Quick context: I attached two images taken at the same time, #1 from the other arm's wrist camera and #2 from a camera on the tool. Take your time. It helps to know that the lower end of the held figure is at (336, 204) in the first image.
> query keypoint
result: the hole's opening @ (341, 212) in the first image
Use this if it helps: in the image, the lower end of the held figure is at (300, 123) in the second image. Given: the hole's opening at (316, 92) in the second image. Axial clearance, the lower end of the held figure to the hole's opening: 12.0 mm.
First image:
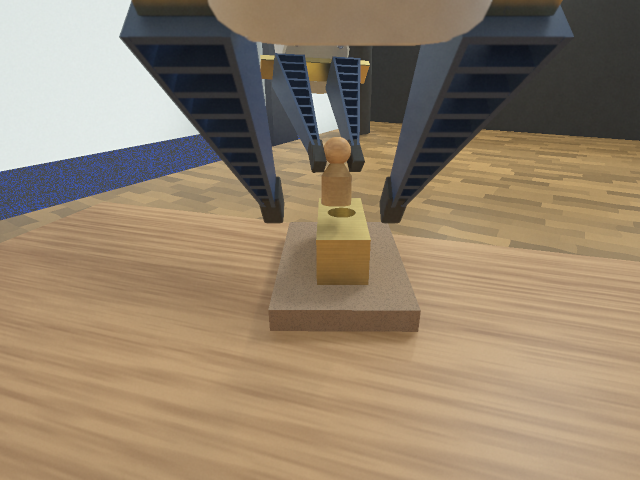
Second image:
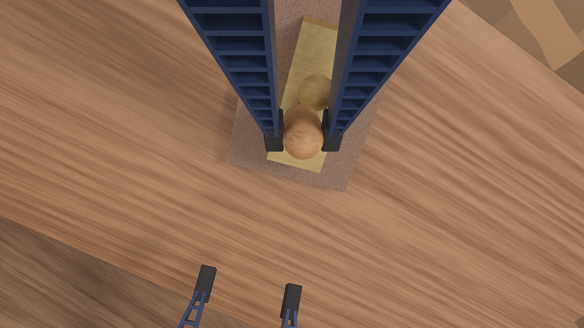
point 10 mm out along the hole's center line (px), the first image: (341, 199)
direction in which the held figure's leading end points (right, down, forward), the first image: [-0.01, 0.97, 0.26]
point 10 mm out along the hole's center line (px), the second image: (316, 98)
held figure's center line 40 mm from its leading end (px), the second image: (303, 141)
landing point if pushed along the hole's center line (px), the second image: (301, 115)
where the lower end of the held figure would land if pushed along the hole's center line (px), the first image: (336, 220)
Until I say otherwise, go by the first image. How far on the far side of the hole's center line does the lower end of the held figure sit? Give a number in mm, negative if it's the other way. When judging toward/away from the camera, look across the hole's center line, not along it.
-15.4
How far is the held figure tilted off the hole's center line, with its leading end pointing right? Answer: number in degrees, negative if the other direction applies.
0
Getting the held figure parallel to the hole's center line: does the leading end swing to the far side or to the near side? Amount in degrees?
far side, 10°
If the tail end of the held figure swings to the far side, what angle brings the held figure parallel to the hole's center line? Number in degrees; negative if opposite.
-10
